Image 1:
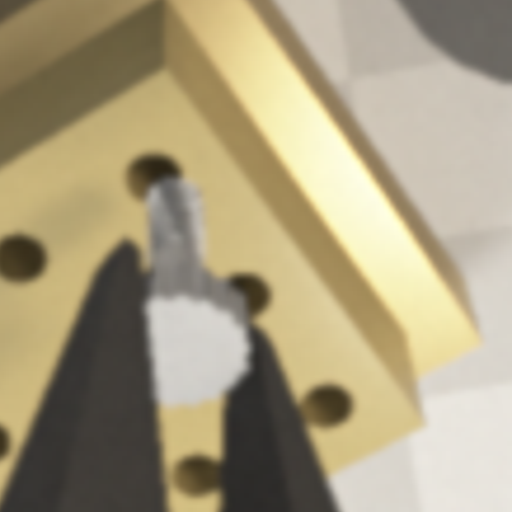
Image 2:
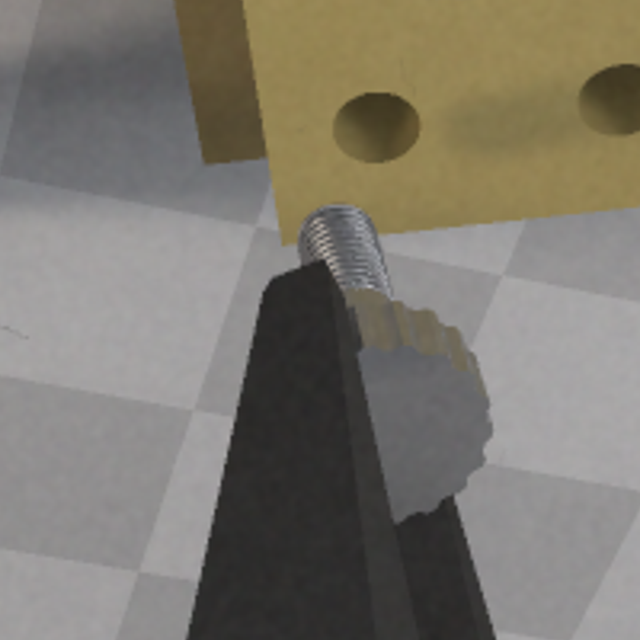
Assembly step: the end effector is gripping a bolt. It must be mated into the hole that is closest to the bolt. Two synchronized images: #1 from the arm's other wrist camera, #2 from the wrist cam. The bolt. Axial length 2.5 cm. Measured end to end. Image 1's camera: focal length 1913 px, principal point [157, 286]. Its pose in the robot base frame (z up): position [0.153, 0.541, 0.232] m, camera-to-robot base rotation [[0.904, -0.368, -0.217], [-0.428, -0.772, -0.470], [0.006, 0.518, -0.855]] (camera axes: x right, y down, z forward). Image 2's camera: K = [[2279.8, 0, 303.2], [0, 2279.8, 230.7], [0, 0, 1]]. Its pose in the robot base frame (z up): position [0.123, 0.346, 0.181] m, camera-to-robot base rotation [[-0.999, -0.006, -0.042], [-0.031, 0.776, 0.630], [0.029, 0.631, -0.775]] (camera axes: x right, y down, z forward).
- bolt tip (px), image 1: [175, 199]
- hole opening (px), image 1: [154, 178]
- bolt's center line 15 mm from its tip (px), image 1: [175, 288]
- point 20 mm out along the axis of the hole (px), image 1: [154, 268]
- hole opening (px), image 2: [376, 128]
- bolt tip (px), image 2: [336, 235]
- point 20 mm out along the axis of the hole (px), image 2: [391, 298]
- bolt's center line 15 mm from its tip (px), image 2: [363, 351]
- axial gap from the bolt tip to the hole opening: 11 mm
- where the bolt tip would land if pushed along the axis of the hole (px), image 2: [330, 147]
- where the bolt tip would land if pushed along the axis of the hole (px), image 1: [174, 153]
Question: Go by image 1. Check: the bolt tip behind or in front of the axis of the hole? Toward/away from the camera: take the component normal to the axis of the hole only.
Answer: in front
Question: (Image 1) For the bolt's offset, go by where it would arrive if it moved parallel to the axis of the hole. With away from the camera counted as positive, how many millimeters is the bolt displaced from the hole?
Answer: -3 mm
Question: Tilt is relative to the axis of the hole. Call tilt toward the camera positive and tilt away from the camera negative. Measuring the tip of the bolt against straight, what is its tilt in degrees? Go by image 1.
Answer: +9°
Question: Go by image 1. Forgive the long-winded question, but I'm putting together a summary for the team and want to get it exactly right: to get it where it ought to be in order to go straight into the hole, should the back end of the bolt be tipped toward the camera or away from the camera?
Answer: Toward
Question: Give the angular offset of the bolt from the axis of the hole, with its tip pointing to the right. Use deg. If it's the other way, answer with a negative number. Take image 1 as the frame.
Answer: 1
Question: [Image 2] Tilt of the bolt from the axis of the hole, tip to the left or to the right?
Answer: left
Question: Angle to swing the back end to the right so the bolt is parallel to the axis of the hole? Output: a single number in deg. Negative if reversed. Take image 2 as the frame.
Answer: -5
